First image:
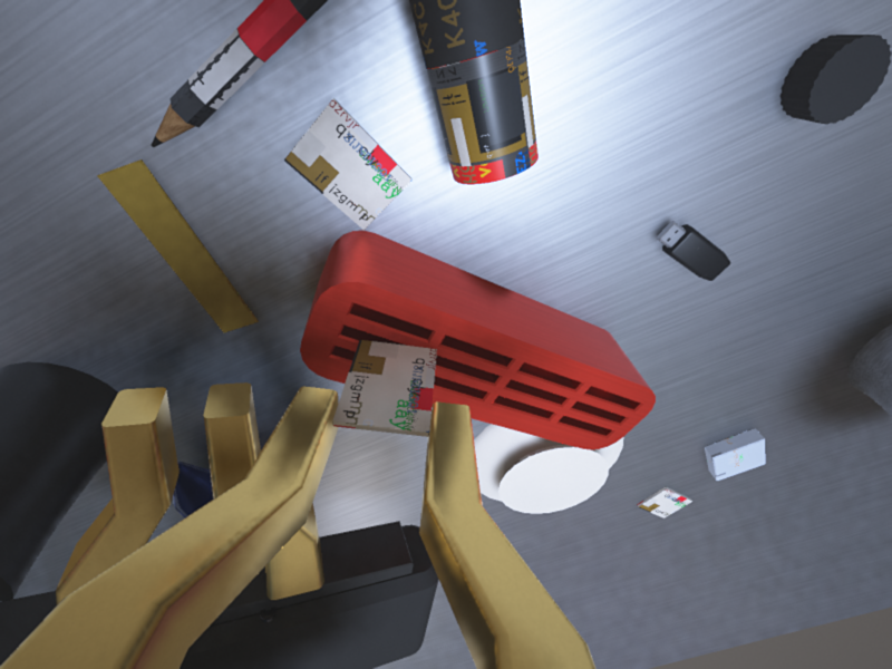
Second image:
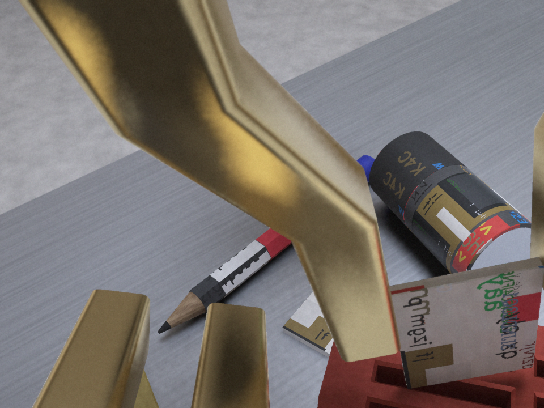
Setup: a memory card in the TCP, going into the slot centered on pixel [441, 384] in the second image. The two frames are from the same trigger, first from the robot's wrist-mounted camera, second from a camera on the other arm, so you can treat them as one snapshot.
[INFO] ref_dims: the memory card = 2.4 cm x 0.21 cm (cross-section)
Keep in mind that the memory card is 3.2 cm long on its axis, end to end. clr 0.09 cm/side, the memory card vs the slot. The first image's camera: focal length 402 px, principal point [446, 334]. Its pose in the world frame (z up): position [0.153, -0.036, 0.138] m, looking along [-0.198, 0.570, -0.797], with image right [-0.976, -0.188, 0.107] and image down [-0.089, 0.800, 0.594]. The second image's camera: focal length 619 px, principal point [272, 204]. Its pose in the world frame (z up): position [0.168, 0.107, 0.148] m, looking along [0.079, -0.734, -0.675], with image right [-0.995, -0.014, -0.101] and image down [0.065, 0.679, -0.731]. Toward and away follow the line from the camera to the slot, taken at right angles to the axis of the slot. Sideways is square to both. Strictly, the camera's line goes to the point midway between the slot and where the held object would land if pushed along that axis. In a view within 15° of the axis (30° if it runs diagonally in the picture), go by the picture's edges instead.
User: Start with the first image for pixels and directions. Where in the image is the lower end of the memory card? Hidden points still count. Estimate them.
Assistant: [398, 346]
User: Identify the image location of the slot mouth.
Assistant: [381, 344]
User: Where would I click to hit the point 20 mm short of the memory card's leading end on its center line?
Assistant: [388, 394]
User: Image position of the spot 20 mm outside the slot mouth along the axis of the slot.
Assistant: [380, 388]
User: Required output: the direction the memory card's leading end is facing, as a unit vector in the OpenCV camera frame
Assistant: [0.04, -0.62, 0.78]
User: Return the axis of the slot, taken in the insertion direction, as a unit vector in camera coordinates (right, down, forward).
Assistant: [-0.11, -0.59, 0.80]
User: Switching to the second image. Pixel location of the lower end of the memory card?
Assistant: [467, 373]
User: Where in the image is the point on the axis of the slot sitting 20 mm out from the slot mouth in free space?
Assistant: [451, 323]
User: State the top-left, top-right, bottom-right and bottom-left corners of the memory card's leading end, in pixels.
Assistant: [405, 379], [529, 358], [533, 367], [407, 389]
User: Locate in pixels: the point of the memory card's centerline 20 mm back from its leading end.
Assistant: [465, 317]
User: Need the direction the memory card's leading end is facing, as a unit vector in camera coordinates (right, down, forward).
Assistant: [0.24, 0.67, 0.70]
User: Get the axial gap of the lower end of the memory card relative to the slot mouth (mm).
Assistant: 1.9
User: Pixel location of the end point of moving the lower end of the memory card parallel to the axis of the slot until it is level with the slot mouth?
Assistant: [466, 379]
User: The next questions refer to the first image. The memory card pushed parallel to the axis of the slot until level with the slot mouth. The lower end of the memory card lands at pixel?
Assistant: [398, 343]
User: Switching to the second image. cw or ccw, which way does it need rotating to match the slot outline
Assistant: cw
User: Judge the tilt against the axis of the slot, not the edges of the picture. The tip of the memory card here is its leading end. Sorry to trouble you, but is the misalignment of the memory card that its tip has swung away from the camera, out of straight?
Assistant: Yes
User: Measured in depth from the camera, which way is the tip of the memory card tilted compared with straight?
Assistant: Away from the camera
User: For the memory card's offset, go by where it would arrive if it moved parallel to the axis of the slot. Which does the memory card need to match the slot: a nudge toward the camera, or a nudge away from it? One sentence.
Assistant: It needs a nudge toward the camera.
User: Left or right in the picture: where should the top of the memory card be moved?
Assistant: Right
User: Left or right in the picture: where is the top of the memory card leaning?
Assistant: Left
